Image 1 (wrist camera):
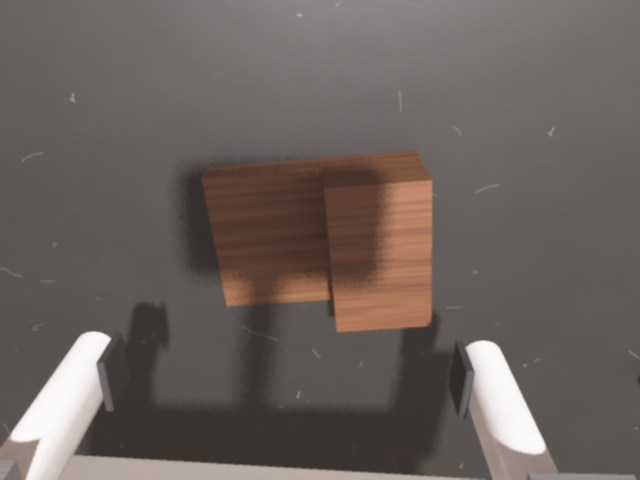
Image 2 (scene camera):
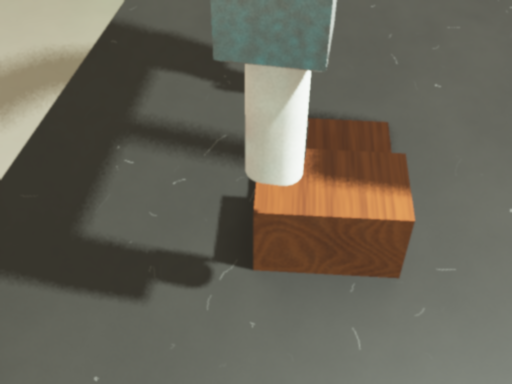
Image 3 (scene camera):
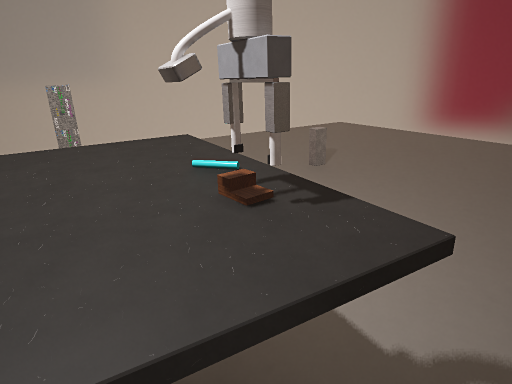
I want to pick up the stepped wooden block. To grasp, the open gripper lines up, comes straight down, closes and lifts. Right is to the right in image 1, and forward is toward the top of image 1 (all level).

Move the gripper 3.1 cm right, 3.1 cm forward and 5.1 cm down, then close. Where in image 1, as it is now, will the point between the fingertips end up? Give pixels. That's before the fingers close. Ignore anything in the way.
[374, 211]

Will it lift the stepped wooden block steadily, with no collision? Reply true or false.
true
